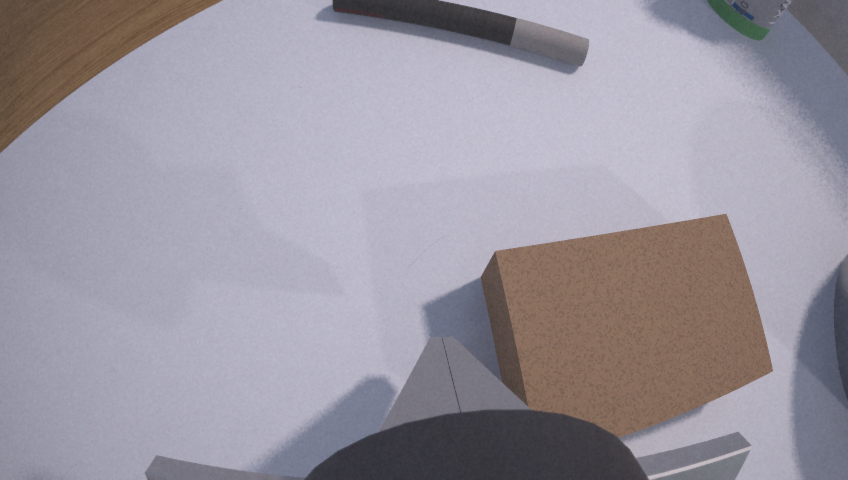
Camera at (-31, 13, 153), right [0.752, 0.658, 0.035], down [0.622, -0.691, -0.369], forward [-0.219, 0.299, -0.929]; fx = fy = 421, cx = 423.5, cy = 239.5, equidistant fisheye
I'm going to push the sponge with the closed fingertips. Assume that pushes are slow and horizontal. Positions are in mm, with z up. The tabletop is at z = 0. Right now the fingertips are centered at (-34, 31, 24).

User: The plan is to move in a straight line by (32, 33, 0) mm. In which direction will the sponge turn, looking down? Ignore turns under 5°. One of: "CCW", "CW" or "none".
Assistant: none

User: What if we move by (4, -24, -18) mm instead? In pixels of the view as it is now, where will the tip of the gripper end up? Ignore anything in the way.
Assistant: (400, 412)

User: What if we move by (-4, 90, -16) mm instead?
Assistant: (569, 178)

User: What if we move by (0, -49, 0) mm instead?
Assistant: (333, 464)

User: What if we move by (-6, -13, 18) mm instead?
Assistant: (394, 360)

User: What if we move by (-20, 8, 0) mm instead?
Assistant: (409, 287)
